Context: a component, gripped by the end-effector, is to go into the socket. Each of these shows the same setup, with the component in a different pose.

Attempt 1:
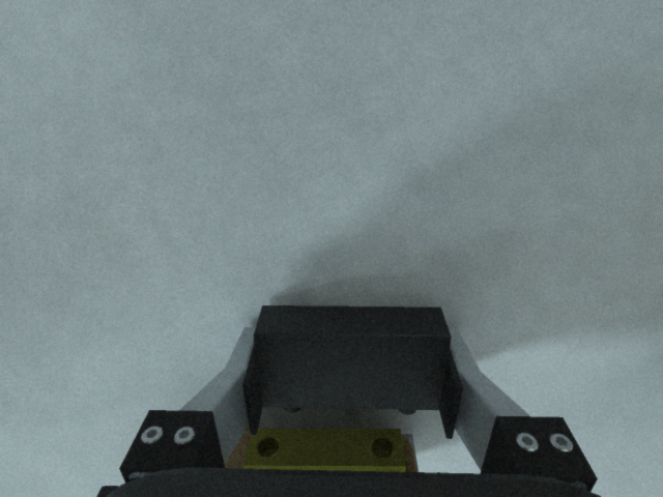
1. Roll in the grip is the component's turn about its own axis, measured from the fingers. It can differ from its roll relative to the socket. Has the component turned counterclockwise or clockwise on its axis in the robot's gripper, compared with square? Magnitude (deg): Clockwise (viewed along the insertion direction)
0 degrees
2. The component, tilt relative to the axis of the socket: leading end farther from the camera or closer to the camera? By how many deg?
0 degrees
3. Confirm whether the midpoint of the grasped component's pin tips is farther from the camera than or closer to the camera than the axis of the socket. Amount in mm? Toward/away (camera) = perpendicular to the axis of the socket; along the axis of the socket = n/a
Farther, 7.6 mm
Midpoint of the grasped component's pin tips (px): [349, 406]
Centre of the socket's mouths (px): [324, 446]

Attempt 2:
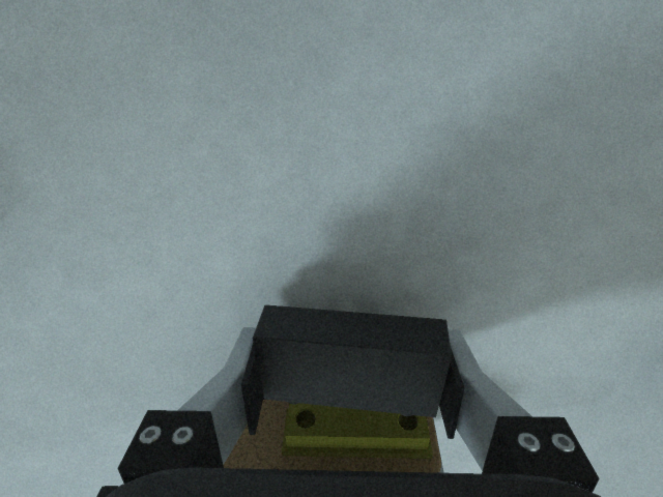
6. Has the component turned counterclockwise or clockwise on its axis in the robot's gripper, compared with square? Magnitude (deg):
Clockwise, 6 degrees
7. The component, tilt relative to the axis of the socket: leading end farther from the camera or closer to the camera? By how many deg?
0 degrees
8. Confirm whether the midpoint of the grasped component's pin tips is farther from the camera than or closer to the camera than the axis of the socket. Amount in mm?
Closer, 3.7 mm
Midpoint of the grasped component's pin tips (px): [349, 402]
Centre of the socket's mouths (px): [356, 419]

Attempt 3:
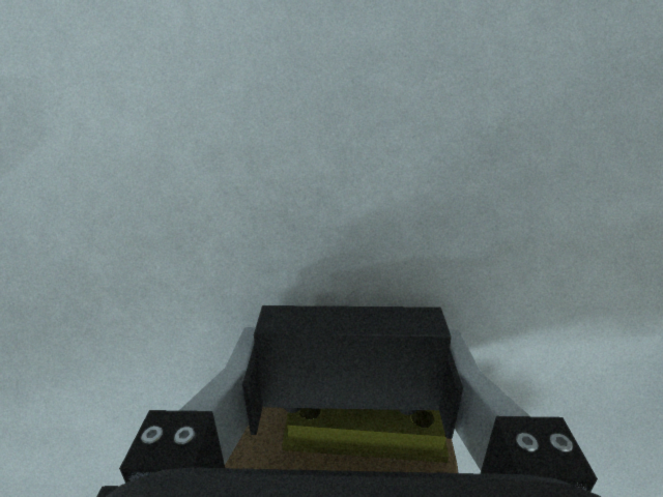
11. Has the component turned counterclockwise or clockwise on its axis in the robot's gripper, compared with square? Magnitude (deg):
0 degrees
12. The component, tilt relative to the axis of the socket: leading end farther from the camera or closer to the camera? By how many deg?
0 degrees
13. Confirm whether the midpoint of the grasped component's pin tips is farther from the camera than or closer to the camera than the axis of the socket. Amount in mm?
Closer, 1.2 mm
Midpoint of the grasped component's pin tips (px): [349, 406]
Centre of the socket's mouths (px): [366, 413]

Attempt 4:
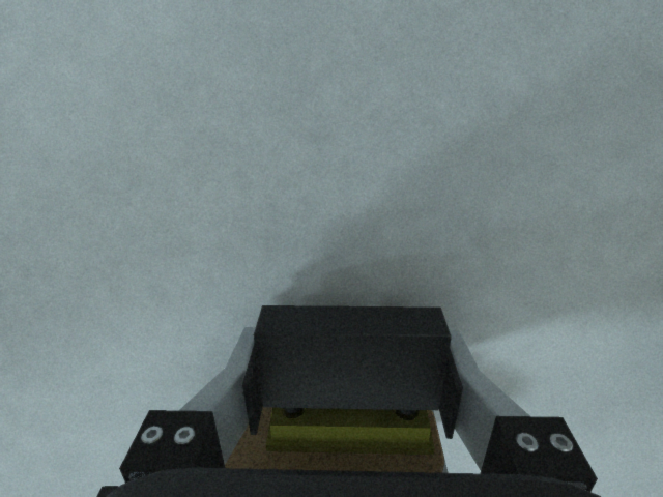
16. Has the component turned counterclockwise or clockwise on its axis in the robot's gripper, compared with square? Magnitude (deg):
0 degrees
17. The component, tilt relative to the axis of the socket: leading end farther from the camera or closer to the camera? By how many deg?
0 degrees
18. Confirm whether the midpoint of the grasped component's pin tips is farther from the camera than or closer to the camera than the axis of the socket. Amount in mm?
0.0 mm
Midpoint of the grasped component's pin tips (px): [349, 406]
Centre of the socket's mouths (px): [349, 409]

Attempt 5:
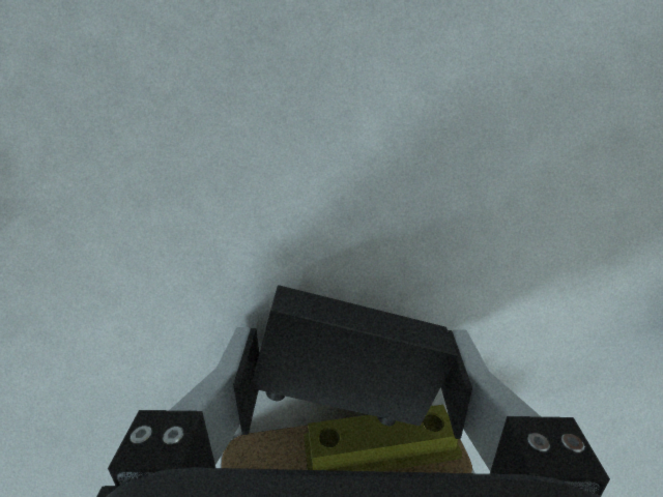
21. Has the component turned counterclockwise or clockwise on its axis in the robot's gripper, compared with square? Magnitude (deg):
0 degrees
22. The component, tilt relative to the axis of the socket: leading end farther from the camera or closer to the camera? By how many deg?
Closer, 4 degrees
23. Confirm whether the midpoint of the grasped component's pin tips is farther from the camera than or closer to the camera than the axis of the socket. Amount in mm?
Closer, 4.9 mm
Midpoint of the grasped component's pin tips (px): [331, 406]
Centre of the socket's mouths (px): [382, 429]

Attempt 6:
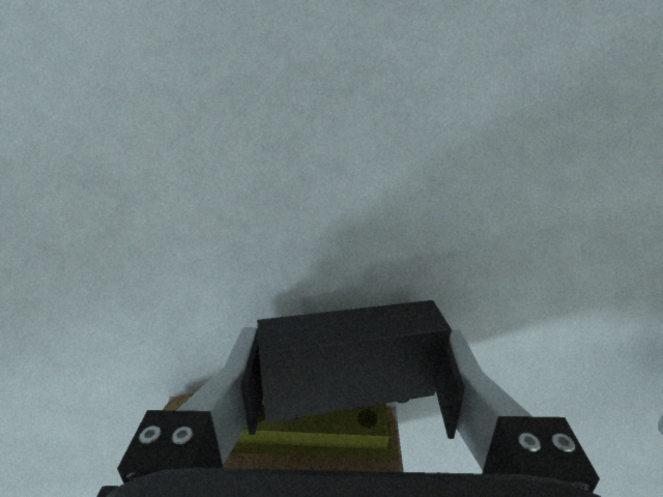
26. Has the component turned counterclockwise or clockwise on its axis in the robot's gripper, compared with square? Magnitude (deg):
Counterclockwise, 13 degrees
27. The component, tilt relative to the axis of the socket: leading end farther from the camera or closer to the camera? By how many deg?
0 degrees
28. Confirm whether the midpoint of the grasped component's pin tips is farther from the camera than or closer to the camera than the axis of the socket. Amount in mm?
Closer, 0.1 mm
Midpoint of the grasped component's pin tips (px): [347, 404]
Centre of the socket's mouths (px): [313, 414]

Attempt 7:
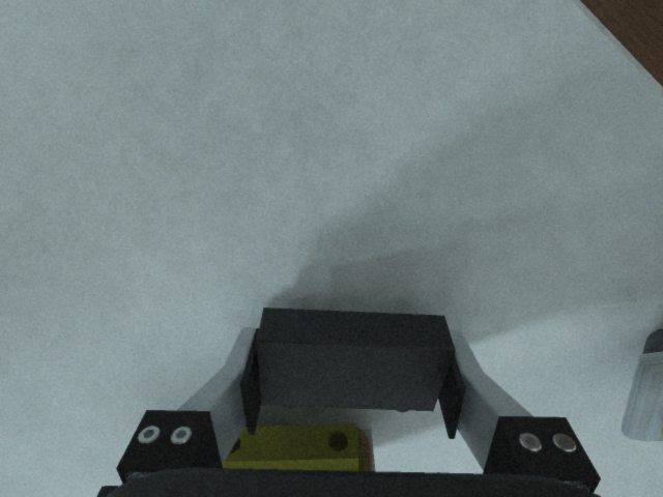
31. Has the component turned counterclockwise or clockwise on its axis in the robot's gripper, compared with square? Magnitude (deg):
Counterclockwise, 1 degree
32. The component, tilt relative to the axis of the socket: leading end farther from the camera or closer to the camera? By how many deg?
Farther, 8 degrees
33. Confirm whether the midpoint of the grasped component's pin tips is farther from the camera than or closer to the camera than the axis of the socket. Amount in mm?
Farther, 1.0 mm
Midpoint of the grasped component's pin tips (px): [345, 402]
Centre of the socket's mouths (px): [284, 442]

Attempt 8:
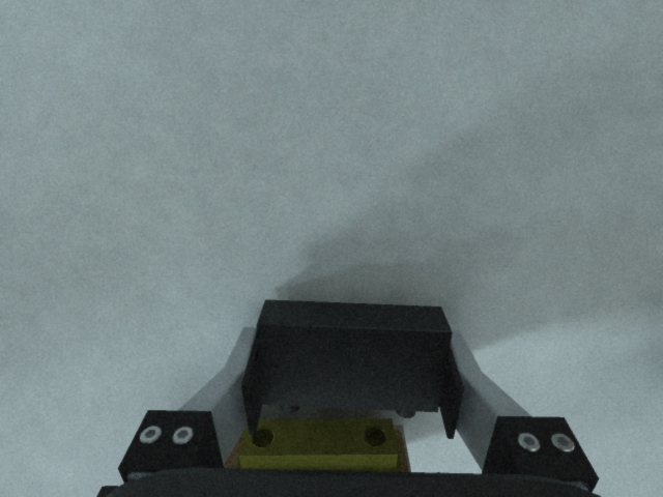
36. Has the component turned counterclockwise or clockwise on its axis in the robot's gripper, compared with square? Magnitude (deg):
0 degrees
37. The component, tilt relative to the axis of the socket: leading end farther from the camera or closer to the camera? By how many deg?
Closer, 5 degrees
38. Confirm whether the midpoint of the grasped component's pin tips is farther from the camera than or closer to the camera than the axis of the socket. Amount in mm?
Farther, 2.3 mm
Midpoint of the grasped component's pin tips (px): [347, 409]
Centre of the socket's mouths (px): [318, 436]
